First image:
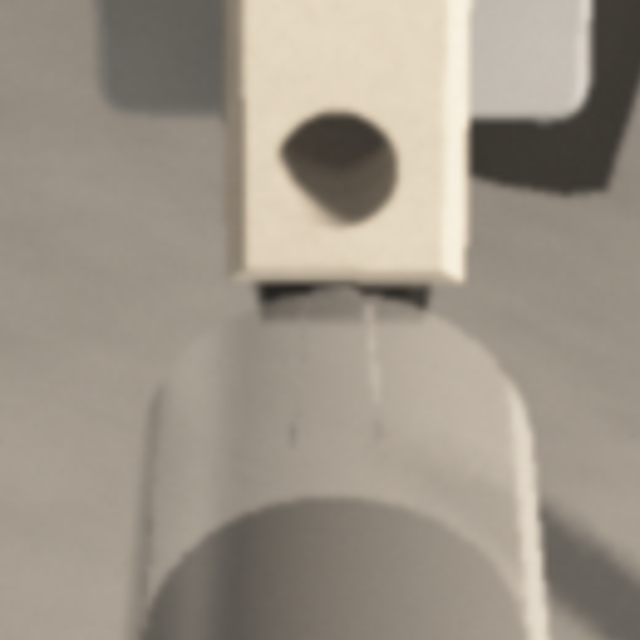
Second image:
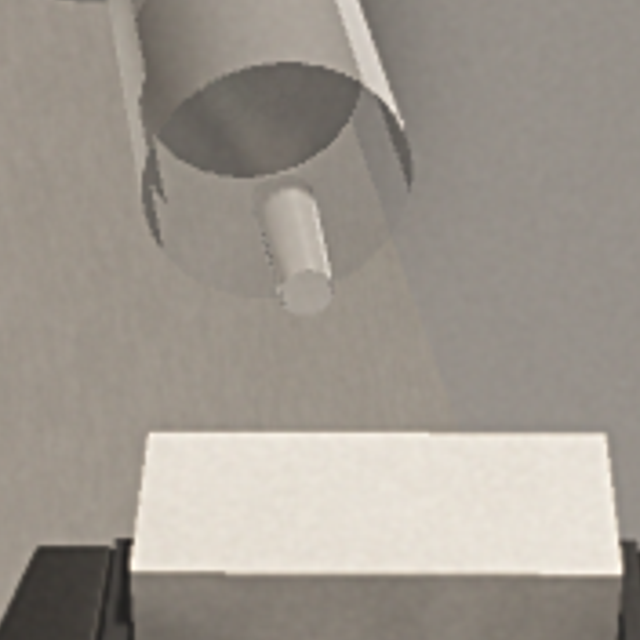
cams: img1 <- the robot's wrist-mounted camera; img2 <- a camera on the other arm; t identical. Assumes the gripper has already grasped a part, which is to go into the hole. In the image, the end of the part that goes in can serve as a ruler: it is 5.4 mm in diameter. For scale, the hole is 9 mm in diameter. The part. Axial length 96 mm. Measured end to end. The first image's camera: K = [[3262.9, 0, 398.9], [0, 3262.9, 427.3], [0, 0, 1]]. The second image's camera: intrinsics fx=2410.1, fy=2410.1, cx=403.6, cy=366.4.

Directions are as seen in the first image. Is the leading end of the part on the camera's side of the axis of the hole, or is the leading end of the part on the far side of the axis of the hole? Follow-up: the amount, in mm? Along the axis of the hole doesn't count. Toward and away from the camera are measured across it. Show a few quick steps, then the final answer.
The first image: tip at [337, 313], hole at [337, 169]
The second image: tip at [306, 292], hole at [289, 526]
Let g be the gap along the axis, d the offset away from the first image's camera, and s the offset to the right in the first image
s ≈ 0.0 mm
In the first image it looks 9.2 mm out along the axis: 0.32 g + 0.95 d = 9.2
In the second image it looks 18.7 mm out along the axis: 0.63 g - 0.04 d + 0.77 s = 18.7
Solving: g = 29.7 mm, d = -0.3 mm
Answer: 0.3 mm to the camera's side
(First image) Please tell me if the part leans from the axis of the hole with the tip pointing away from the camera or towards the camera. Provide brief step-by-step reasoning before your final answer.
If it were straight, the part would be seen about 21° from end-on
It's seen about 31° from end-on
Its rear end leans 31 - 21 = 10° away from the camera, so its tip points towards the camera
Answer: towards
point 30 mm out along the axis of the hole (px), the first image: [336, 321]
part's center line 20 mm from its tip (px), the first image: [335, 489]
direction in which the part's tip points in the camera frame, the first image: [-0.01, -0.55, 0.84]
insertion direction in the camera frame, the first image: [-0.02, -0.40, 0.92]
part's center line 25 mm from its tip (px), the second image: [266, 138]
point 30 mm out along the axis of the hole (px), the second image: [302, 289]
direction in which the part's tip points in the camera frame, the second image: [0.18, 0.57, -0.80]
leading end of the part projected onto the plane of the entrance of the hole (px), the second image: [295, 526]
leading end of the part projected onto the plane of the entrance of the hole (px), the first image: [337, 165]
